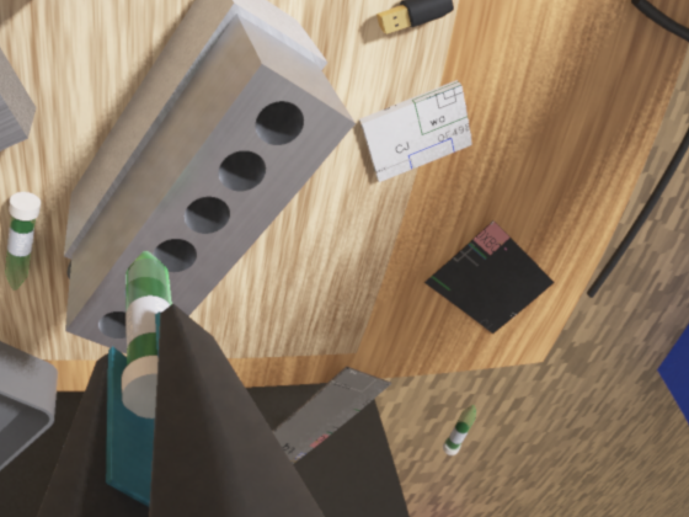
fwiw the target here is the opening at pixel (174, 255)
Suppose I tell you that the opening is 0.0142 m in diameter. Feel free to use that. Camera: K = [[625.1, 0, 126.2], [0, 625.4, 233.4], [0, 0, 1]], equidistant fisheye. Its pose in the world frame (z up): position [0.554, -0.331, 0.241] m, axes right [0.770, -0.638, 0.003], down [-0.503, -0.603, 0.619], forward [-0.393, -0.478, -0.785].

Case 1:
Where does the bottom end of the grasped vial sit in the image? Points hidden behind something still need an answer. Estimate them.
(145, 255)
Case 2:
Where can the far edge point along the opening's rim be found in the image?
(175, 272)
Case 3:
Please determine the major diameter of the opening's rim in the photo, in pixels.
44 px
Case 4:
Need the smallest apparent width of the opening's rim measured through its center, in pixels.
33 px
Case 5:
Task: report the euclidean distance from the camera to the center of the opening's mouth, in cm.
20.1 cm
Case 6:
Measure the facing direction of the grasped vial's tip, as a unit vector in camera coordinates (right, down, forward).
[-0.01, -0.52, 0.86]
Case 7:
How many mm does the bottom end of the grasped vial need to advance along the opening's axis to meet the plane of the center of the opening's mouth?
14.4 mm
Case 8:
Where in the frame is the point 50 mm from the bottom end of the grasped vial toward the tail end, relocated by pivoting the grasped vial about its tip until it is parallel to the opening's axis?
(150, 394)
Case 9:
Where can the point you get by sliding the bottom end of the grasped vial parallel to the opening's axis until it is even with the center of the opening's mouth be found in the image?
(144, 225)
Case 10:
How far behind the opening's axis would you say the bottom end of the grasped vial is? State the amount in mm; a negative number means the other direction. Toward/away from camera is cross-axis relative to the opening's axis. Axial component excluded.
-13.3
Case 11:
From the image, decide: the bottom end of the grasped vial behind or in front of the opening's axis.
in front
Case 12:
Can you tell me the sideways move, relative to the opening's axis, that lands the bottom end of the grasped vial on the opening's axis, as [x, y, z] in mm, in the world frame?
[-0.2, -16.0, 0.0]
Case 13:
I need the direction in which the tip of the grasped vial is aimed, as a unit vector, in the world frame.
[-0.09, -0.09, -0.99]
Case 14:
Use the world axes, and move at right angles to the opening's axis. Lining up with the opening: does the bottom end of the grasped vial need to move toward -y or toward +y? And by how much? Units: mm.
-y, 16.0 mm
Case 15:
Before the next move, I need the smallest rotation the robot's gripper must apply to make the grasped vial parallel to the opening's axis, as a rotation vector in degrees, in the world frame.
[5, -5, 0]
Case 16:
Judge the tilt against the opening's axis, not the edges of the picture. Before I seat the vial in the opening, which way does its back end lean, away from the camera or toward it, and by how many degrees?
Toward the camera, by 7 degrees.
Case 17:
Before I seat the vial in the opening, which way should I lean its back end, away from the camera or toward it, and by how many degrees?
Away from the camera, by 7 degrees.
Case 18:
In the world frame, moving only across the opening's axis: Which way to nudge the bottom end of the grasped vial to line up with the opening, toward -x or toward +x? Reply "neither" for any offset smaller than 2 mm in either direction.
neither
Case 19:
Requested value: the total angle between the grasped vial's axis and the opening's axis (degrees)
7°
